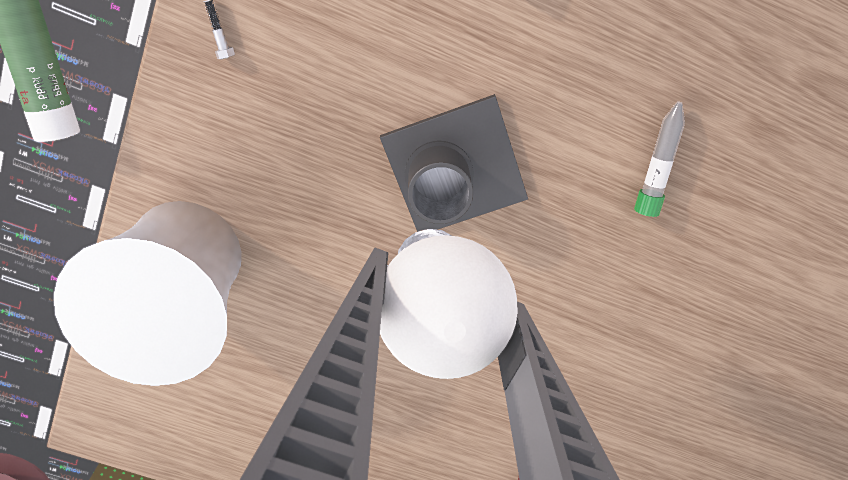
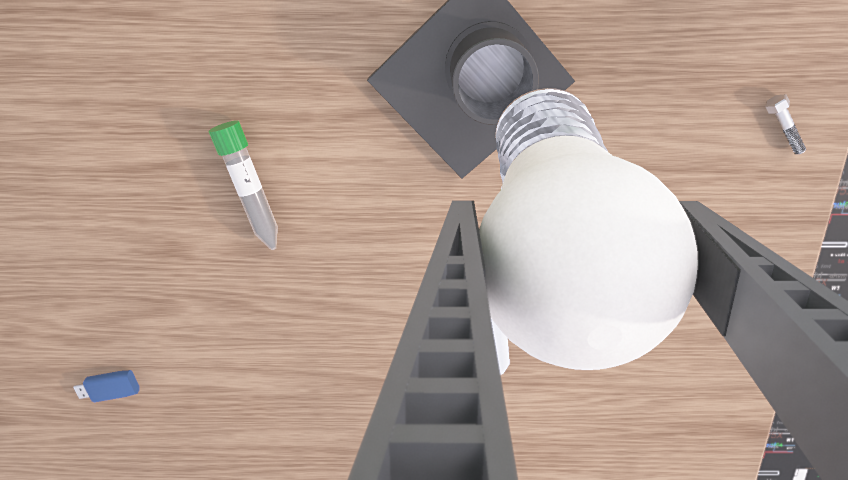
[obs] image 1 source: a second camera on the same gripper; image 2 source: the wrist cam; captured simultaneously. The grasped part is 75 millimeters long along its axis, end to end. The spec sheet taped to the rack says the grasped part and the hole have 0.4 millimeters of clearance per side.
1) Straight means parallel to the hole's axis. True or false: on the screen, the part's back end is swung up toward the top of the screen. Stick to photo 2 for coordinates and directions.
False
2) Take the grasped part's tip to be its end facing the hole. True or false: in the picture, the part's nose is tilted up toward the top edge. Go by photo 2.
True
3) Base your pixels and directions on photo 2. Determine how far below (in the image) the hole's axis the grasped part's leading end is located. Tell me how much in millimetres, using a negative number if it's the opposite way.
-2.5
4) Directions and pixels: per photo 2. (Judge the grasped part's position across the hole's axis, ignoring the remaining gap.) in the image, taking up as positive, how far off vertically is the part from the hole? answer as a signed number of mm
+2.5 mm
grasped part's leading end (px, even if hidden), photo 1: [429, 260]
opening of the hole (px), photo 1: [440, 194]
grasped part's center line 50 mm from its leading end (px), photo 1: [444, 302]
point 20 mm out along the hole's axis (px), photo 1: [442, 210]
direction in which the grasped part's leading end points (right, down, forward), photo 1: [-0.07, -0.23, 0.97]
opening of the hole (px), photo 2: [495, 83]
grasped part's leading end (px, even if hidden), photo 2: [542, 131]
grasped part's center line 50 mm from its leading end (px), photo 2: [578, 249]
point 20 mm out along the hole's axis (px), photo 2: [501, 95]
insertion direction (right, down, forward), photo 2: [0.01, -0.43, 0.90]
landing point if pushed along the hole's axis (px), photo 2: [512, 76]
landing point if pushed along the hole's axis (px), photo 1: [427, 194]
